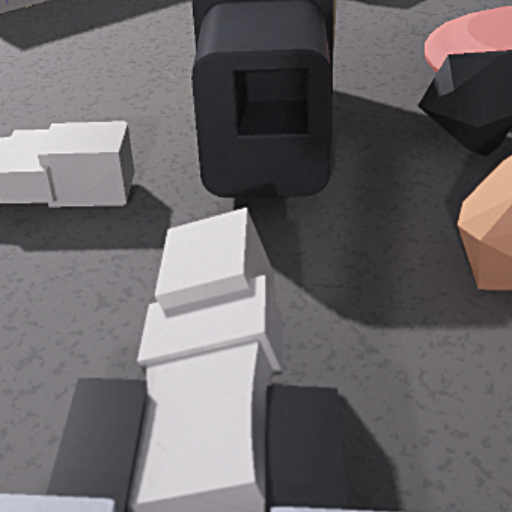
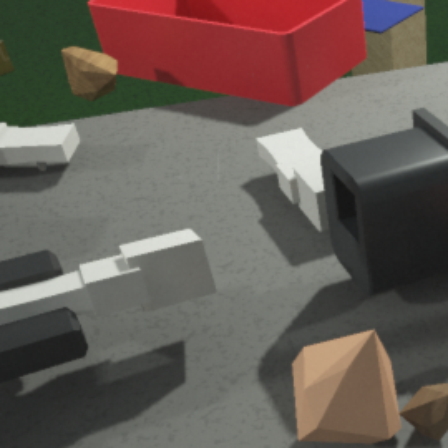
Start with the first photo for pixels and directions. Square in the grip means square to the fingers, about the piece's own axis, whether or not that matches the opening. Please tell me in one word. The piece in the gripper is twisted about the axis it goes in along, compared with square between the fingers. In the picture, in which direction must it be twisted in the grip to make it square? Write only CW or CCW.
CW
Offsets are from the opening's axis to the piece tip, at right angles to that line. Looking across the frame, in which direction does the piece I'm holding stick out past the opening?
To the left.
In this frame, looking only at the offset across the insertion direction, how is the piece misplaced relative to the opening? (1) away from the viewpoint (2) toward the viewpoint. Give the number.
1
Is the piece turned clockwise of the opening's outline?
No.
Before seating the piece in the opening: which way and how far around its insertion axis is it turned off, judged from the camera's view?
counterclockwise 17°
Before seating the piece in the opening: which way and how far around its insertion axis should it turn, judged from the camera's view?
clockwise 17°
